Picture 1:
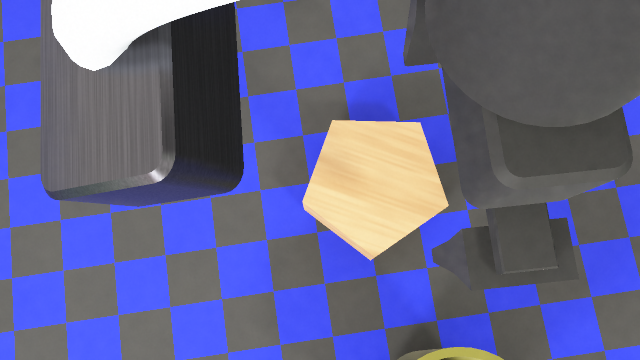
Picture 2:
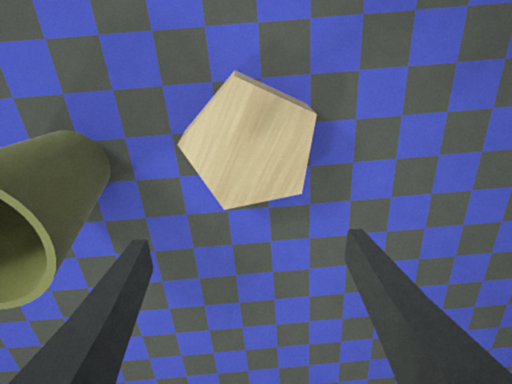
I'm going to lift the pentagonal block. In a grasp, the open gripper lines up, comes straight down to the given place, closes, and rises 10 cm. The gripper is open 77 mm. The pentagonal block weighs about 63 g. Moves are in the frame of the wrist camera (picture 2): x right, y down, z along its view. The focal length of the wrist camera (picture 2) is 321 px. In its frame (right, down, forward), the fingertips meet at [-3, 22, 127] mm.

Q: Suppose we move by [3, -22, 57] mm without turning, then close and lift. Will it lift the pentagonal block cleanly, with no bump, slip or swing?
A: No.
